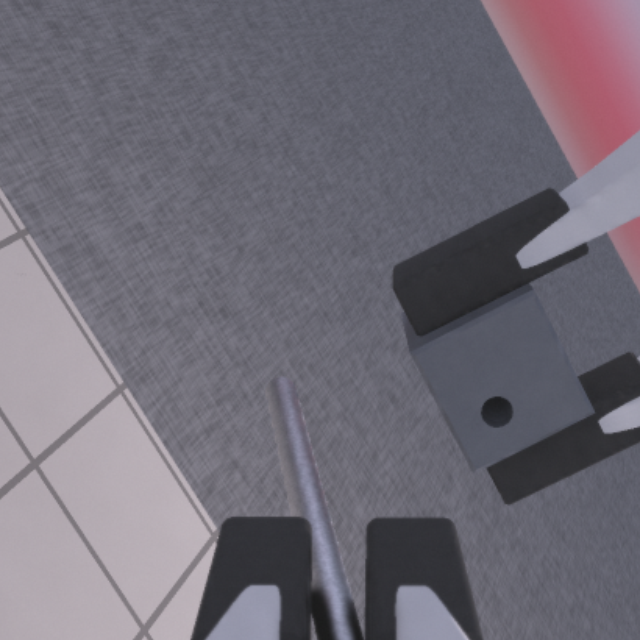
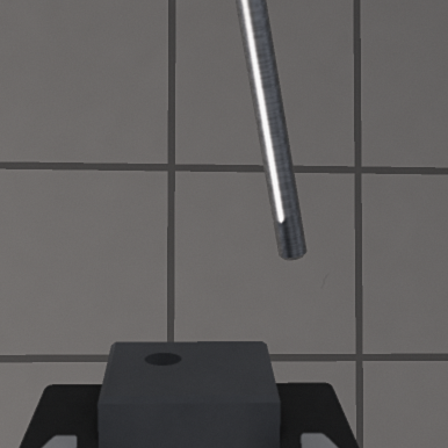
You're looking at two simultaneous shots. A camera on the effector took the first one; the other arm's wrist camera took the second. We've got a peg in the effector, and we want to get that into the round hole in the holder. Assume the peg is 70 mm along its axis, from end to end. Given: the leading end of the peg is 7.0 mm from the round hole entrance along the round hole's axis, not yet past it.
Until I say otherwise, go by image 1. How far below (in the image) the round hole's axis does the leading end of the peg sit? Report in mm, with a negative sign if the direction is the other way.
-5.6
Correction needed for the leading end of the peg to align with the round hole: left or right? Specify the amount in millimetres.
Right, 31.5 mm
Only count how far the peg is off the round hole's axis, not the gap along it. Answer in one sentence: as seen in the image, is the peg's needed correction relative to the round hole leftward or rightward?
Its needed correction is rightward.
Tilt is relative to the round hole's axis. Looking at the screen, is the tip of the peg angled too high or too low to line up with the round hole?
Too high
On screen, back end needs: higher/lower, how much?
Higher, 8.0°
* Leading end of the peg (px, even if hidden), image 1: [280, 389]
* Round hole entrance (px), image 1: [497, 412]
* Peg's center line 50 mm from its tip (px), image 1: [323, 567]
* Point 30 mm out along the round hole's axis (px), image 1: [524, 475]
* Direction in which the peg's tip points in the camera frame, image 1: [-0.18, -0.33, 0.93]
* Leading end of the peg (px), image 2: [293, 257]
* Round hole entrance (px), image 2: [163, 359]
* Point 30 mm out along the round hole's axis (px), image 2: [161, 124]
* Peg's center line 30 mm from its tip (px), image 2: [260, 61]
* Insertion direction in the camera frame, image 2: [-0.01, 0.97, 0.23]
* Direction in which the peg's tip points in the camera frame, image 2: [0.18, 0.94, 0.29]
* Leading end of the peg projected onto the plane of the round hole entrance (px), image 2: [292, 300]
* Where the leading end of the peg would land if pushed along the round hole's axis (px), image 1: [282, 377]
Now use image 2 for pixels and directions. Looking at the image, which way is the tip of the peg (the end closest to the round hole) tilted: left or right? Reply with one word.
right
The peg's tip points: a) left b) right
b
